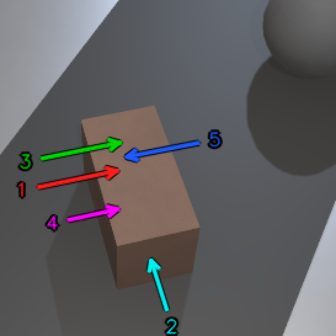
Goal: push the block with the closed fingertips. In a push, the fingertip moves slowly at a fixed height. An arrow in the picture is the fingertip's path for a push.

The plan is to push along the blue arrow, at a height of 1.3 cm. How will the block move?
It slides, and turns counterclockwise by about 35° (seen from above).
